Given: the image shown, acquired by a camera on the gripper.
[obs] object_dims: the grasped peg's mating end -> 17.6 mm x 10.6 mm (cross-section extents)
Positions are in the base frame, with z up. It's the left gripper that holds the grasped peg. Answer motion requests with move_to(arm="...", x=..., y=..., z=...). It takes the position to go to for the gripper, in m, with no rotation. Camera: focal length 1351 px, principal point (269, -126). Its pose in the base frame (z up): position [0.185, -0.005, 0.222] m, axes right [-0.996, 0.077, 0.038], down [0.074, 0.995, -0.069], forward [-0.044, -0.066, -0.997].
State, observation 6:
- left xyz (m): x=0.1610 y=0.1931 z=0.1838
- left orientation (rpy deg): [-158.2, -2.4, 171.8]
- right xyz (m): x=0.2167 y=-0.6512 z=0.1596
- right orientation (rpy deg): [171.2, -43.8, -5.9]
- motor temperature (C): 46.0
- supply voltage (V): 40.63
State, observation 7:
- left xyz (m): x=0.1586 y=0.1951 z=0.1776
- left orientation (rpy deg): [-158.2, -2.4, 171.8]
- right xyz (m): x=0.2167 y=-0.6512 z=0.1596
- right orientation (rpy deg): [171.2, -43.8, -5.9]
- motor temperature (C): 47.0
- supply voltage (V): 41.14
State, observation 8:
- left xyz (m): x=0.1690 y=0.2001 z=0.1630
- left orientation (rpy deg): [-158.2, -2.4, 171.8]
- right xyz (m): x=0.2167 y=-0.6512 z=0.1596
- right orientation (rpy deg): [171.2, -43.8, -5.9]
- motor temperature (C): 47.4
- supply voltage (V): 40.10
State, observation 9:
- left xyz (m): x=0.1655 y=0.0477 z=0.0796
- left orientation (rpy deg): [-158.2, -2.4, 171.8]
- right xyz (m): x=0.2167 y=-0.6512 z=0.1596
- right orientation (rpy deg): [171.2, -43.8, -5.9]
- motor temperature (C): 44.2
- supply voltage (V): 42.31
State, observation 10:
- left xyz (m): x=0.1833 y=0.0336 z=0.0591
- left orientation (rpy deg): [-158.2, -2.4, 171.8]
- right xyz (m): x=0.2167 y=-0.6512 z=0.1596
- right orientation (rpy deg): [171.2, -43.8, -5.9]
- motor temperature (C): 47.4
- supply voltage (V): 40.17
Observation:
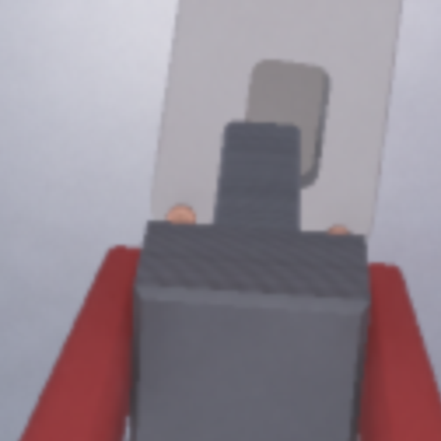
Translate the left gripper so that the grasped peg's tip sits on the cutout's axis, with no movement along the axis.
move_to(arm="left", x=0.1780, y=0.0305, z=0.0591)
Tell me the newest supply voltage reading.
40.17 V
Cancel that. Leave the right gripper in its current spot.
move_to(arm="right", x=0.2167, y=-0.6512, z=0.1596)
